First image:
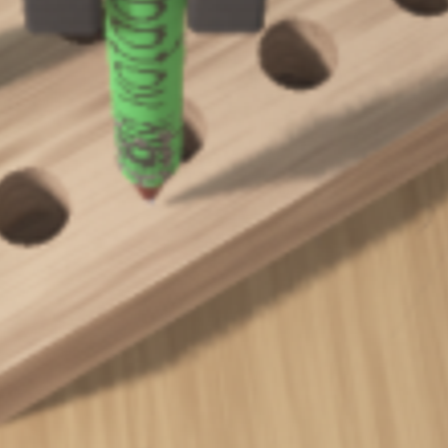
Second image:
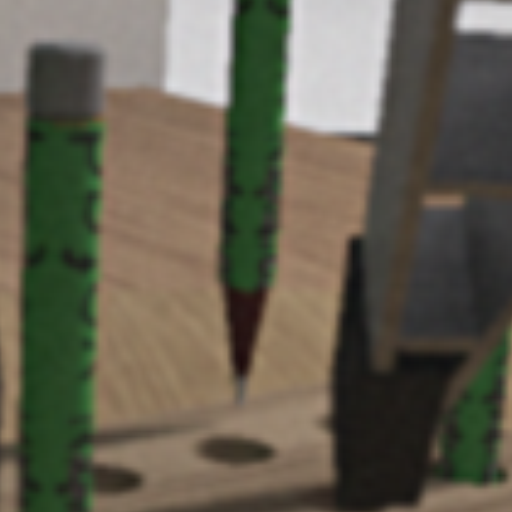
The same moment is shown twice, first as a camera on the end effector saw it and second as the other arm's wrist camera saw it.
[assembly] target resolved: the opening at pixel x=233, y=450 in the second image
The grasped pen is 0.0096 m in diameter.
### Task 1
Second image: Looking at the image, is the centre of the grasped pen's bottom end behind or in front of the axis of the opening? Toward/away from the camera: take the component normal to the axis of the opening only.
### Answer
behind

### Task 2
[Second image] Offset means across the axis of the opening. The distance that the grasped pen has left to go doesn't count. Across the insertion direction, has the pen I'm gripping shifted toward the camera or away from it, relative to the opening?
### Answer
It has shifted away from the camera.
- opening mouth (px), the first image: (166, 129)
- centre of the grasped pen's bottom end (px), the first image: (149, 204)
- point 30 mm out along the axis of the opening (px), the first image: (166, 52)
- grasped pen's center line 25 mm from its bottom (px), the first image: (148, 146)
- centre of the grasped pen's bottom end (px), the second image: (238, 407)
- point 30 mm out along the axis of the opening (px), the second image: (244, 264)
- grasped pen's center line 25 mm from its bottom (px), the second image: (247, 259)
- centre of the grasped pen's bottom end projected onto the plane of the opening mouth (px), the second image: (237, 422)
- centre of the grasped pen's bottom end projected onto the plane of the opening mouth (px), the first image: (149, 209)

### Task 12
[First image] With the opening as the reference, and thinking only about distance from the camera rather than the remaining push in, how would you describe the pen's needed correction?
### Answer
Further from the camera

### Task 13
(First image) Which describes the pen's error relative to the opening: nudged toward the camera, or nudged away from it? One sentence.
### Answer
It's nudged toward the camera.
